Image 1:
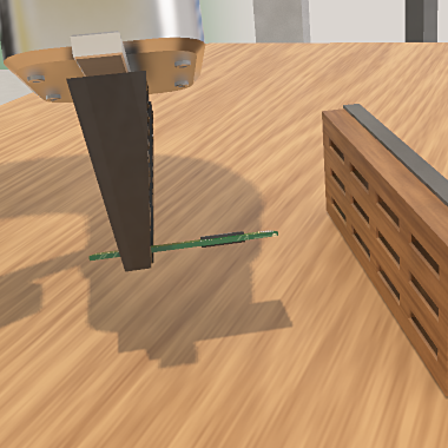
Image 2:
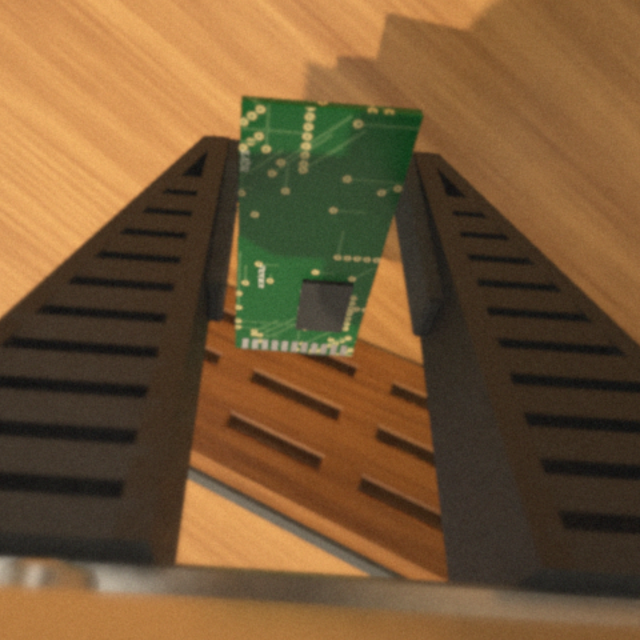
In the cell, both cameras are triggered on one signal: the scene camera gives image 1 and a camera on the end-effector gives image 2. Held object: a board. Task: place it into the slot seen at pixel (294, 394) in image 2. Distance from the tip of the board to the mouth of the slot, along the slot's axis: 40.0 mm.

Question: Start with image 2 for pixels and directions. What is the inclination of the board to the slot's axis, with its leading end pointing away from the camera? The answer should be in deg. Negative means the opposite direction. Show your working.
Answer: Leading end at [293, 349]
50 mm back along its center line: [322, 165]
If it were straight, that would be at [322, 165]
The difference has a component of 0.0 px further from the camera
At about 4.44 px/mm, that's 0.0 / 4.44 = 0.0 mm
Its rear end leans asin(0.0 / 50) = 0° that way
Answer: 0
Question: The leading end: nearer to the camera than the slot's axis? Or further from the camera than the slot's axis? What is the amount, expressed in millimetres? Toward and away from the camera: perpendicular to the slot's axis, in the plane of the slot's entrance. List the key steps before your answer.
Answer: Image 2: leading end at [293, 349], slot at [294, 394]
Image 1: leading end at [273, 232], slot at [387, 247]
Let g be the gap along the axis, d the offset away from image 2's camera, and s the offset to the right in image 2
s ≈ -2.1 mm
In image 2 it looks 8.7 mm out along the axis: 0.46 g + 0.89 d + 0.01 s = 8.7
In image 1 it looks 37.4 mm out along the axis: 0.96 g + 0.05 d + 0.26 s = 37.4
Solving: g = 40.1 mm, d = -10.9 mm
Answer: nearer, 10.9 mm
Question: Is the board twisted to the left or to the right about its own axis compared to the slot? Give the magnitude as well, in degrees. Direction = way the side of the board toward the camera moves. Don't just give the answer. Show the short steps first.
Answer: Across its leading end, its midline runs from [235, 344] to [351, 353]
Matched to the slot, that would run from [241, 326] to [347, 372]
So it's rolled about 22° to the right
Answer: right, 22°
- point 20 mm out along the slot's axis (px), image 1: [332, 255]
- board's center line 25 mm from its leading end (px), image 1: [200, 242]
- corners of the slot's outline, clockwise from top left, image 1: [376, 229], [398, 258], [398, 267], [376, 237]
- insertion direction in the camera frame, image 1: [0.98, -0.13, 0.15]
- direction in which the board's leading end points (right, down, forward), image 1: [0.98, -0.13, 0.15]
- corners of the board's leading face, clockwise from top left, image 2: [235, 341], [350, 349], [351, 356], [235, 348]
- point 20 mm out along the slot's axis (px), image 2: [301, 355]
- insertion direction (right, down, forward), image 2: [-0.06, 0.71, 0.70]
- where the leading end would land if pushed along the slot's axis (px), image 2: [280, 431]
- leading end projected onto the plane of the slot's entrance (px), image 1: [386, 217]
